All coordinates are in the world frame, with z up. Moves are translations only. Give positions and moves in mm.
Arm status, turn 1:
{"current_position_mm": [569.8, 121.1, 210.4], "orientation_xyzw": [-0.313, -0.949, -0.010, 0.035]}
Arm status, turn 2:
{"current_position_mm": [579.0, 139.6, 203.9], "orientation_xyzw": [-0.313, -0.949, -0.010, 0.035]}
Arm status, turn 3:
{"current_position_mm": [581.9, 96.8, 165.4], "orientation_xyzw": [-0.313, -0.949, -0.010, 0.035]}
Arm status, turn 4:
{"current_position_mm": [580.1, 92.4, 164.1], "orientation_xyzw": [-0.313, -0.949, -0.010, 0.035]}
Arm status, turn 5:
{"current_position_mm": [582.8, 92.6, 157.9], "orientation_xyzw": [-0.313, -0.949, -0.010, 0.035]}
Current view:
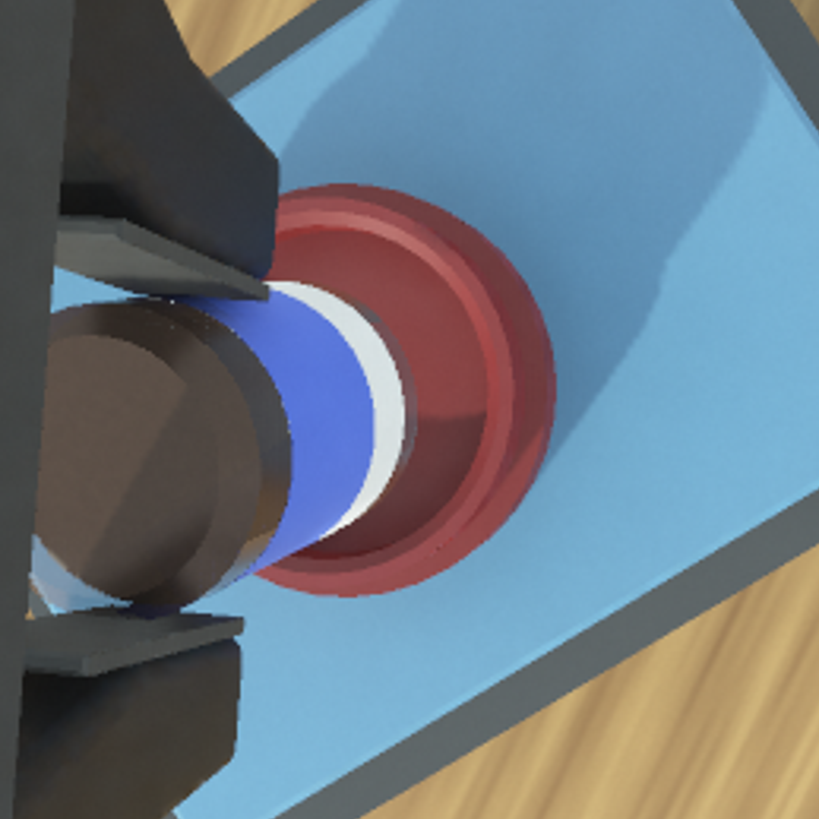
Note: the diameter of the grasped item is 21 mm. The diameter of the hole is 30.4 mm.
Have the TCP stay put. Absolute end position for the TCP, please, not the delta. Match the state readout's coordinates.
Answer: [582.8, 92.6, 157.9]
